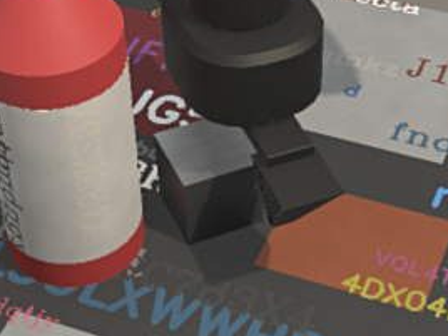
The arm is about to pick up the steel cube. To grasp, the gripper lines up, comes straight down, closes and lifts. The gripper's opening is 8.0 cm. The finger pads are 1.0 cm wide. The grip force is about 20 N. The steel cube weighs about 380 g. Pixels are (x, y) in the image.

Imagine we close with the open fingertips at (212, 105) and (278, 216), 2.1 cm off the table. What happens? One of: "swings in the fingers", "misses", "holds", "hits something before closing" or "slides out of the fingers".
holds
